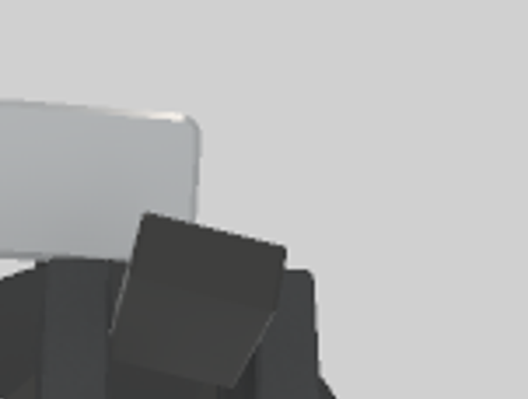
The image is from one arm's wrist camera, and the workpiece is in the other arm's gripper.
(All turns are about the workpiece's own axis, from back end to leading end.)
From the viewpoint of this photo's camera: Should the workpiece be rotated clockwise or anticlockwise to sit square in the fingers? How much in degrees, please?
12° anticlockwise
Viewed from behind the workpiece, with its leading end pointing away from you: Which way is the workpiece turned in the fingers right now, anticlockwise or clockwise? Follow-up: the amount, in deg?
12° anticlockwise
